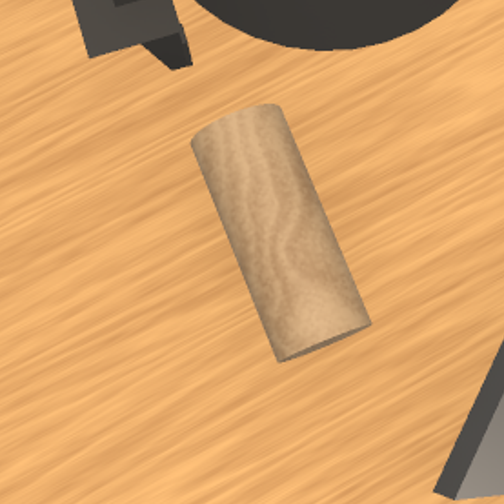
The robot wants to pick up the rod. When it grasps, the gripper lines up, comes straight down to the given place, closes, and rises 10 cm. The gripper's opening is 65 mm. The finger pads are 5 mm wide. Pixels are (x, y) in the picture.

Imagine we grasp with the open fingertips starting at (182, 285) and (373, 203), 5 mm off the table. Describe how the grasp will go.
It's held firmly, and lifts cleanly.
